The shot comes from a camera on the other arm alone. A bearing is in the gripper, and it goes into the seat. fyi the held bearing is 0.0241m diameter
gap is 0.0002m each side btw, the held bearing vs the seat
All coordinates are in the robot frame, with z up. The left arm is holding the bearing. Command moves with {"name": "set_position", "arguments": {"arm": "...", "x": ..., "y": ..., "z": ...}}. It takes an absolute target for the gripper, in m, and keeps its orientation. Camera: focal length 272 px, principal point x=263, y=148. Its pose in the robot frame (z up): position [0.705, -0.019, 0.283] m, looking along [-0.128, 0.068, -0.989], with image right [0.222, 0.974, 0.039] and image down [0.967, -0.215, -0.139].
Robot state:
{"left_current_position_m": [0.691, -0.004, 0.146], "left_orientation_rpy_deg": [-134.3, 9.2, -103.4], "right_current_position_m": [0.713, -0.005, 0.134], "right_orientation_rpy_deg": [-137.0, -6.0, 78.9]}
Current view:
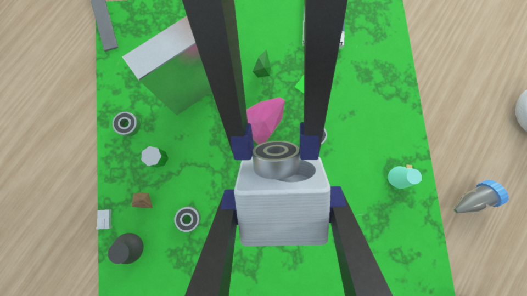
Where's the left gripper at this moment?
[0.691, -0.004, 0.146]
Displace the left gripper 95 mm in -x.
{"name": "set_position", "arguments": {"arm": "left", "x": 0.596, "y": -0.004, "z": 0.146}}
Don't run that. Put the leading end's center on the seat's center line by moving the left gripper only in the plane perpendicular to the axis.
{"name": "set_position", "arguments": {"arm": "left", "x": 0.693, "y": 0.003, "z": 0.149}}
